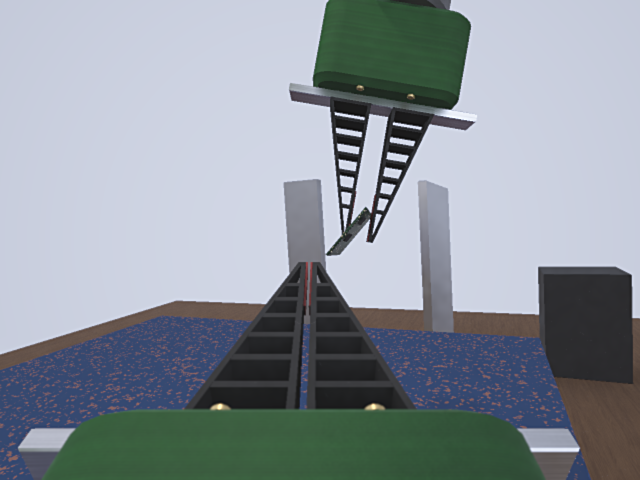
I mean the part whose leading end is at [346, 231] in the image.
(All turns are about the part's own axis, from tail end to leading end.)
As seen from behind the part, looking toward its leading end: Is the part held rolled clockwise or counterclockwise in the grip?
Counterclockwise
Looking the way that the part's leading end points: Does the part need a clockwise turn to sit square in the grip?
Yes
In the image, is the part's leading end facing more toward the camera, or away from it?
Toward
